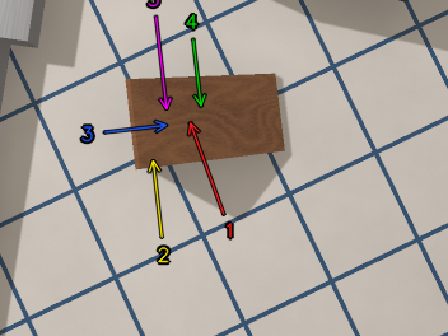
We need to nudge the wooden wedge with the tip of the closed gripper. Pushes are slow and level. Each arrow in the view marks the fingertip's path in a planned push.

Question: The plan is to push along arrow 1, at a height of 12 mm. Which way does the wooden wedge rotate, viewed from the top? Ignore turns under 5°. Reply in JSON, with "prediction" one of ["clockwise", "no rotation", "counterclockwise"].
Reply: {"prediction": "no rotation"}

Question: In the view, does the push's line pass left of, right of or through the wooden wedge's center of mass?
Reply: Through it

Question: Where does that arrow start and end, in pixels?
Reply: From (223, 214) to (190, 123)
